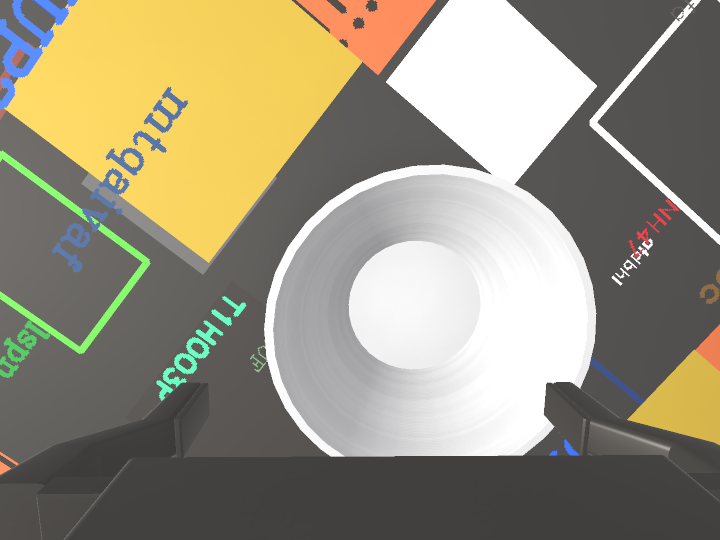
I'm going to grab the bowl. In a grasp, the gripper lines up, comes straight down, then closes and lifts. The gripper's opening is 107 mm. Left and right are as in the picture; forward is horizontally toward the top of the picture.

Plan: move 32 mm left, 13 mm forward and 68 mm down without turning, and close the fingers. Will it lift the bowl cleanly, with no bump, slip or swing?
No.

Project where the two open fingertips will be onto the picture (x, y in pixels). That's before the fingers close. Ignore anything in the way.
(182, 307) and (415, 308)

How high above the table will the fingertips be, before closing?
20 mm
